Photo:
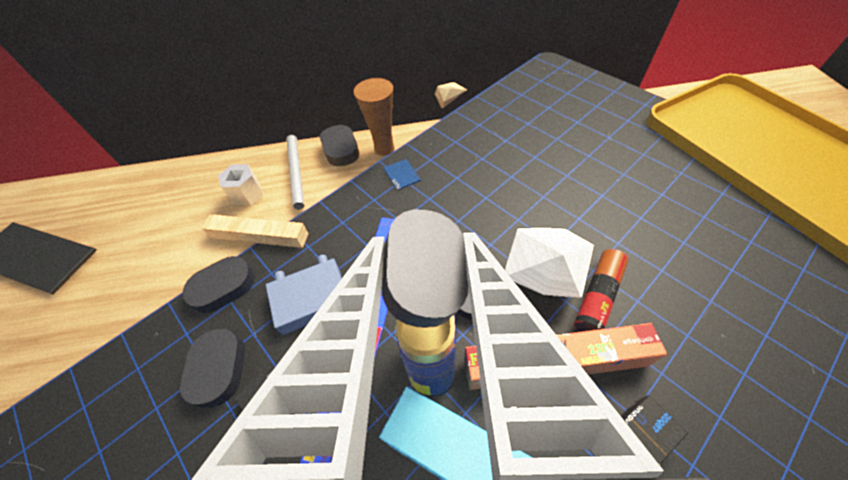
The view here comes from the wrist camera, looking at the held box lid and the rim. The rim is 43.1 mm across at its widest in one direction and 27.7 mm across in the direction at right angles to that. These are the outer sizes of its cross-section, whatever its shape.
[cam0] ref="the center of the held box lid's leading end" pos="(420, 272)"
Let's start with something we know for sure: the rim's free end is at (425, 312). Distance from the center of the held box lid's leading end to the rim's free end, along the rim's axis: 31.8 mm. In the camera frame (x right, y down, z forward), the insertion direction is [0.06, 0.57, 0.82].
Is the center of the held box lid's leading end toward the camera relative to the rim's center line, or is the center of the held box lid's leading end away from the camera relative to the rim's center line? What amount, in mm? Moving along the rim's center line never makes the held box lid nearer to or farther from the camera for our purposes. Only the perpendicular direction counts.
Away, 4.1 mm
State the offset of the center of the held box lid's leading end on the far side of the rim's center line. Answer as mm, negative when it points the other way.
4.1
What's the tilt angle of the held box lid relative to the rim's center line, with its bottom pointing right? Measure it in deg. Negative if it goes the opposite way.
-19
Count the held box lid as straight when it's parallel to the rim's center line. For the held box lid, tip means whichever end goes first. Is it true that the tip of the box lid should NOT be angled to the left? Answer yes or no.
yes
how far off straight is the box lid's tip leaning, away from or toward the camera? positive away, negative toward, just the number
+5°
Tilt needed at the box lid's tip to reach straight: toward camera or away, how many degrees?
Toward, 5°
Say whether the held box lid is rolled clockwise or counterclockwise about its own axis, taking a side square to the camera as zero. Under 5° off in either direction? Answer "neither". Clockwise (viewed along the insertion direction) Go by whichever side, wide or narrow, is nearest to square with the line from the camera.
Counterclockwise
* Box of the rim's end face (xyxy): [396, 273, 454, 356]
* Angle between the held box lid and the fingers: 72°
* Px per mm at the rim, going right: 2.0
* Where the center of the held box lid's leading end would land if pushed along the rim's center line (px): (424, 304)
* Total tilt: 19°
